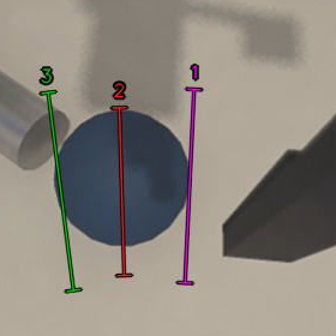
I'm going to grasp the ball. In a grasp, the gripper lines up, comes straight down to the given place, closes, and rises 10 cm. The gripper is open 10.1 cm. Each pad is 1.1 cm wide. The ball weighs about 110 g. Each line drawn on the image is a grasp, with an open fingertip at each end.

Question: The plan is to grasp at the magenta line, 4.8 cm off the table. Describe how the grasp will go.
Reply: A finger catches its edge, and pushes it aside.
